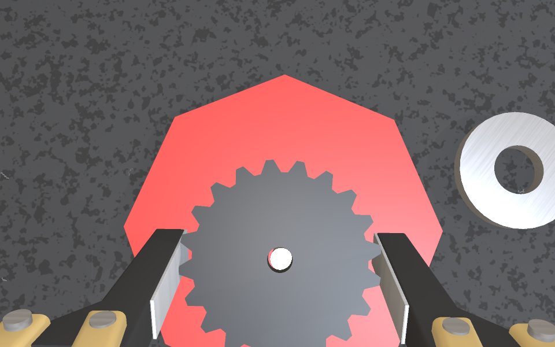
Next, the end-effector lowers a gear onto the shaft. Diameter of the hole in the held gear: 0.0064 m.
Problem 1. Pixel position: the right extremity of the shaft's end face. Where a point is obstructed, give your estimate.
(292, 259)

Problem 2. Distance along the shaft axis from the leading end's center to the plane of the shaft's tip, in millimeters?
Can't tell exactly from nearly end-on: probably 0 to 6 mm. A side view would settle it.

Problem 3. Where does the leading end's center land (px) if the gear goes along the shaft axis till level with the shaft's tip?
(279, 257)

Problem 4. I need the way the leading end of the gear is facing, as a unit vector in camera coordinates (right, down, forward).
[0.01, 0.12, 0.99]

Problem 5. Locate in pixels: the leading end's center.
(279, 257)

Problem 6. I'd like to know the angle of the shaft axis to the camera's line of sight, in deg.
3°

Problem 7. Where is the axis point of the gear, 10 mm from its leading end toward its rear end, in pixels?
(279, 259)

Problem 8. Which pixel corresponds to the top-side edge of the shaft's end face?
(281, 248)

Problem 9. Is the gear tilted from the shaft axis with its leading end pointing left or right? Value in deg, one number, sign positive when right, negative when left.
0
